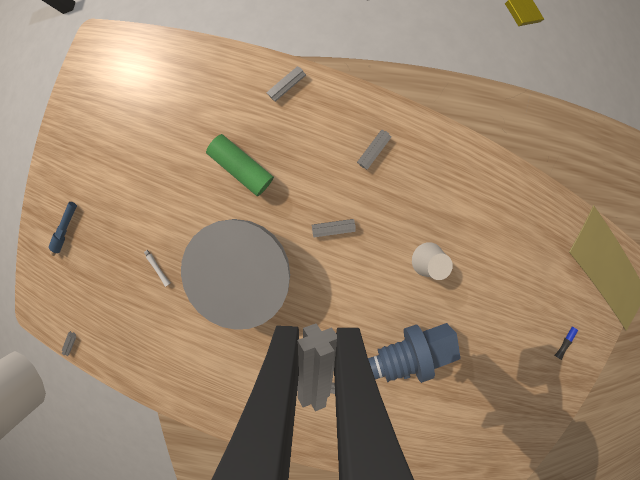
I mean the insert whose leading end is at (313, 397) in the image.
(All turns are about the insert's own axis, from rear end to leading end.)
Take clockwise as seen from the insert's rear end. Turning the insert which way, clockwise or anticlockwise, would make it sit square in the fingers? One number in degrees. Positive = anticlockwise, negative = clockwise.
-28
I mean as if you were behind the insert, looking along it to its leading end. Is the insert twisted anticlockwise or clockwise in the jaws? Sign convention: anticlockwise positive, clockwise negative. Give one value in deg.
+28
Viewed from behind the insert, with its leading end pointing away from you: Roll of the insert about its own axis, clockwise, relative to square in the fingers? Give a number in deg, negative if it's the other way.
-28
